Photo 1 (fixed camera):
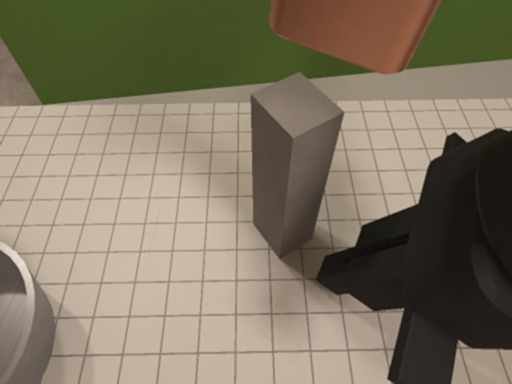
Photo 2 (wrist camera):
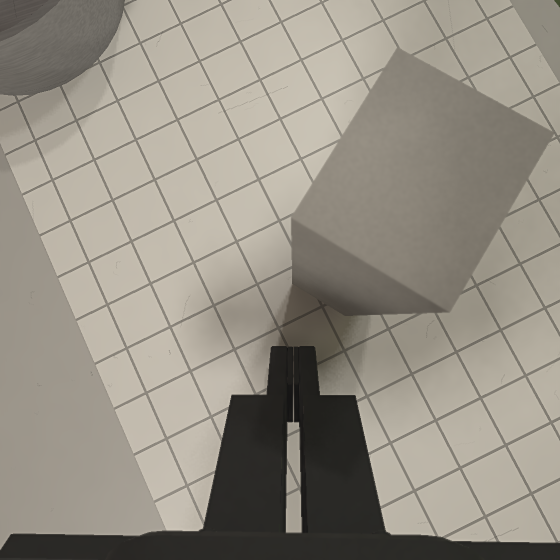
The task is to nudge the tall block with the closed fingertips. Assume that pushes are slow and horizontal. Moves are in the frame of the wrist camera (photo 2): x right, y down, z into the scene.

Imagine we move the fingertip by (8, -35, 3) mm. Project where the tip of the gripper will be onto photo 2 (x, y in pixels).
(312, 278)

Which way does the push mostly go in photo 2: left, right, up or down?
up

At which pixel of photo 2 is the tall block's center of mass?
(358, 245)

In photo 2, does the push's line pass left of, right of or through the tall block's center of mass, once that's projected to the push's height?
Left of it

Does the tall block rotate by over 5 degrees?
Yes

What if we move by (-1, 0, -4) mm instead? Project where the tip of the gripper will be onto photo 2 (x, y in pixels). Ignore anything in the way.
(289, 366)
